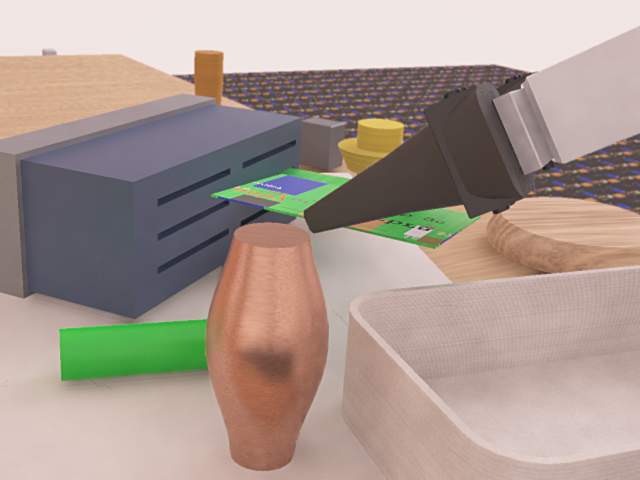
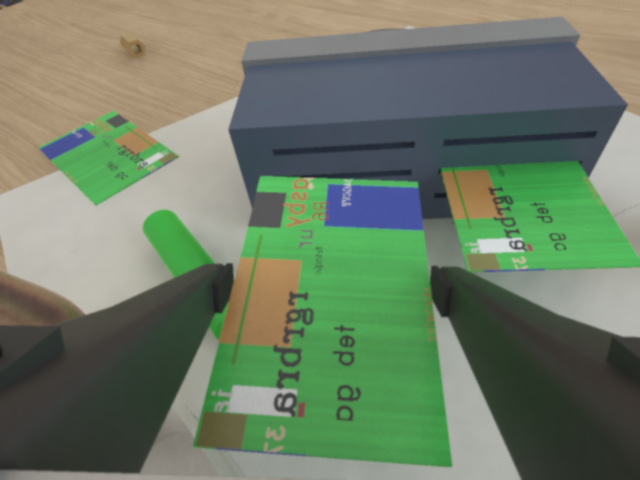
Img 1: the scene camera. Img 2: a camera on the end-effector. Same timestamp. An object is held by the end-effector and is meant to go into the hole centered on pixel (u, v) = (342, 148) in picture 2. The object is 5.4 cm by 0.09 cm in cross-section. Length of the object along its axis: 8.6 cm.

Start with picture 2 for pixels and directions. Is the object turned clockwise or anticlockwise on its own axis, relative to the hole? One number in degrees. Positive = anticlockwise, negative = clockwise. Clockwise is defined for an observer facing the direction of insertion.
-4
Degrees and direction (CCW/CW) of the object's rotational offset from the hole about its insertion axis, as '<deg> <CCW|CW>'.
4 CW
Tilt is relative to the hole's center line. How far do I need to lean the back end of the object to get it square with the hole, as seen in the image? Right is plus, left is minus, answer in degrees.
3°
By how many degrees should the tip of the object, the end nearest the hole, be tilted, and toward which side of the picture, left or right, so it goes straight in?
3° to the left
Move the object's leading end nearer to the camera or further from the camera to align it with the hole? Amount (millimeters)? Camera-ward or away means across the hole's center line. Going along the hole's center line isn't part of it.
further, 5 mm
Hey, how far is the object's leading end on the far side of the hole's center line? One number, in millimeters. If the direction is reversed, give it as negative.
-5
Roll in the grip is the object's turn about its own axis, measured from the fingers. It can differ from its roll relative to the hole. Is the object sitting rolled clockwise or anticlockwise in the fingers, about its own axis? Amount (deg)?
0°
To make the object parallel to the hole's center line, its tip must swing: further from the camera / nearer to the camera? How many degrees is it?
further, 1°
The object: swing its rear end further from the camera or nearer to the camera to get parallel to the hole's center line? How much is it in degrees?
nearer, 1°
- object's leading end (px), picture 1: [248, 184]
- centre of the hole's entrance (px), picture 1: [196, 186]
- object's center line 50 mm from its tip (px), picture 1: [365, 210]
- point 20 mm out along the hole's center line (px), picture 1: [239, 194]
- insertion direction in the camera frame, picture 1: [-0.91, -0.19, 0.37]
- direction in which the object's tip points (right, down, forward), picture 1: [-0.89, -0.22, 0.40]
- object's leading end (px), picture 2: [338, 179]
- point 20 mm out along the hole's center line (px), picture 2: [343, 182]
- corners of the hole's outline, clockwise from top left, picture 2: [271, 149], [415, 141], [414, 147], [273, 155]
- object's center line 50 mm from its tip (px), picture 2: [329, 306]
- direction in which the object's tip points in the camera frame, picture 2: [0.07, -0.77, 0.64]
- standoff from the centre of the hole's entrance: 25 mm
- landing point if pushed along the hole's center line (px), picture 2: [338, 137]
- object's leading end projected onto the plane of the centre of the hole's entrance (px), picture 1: [194, 174]
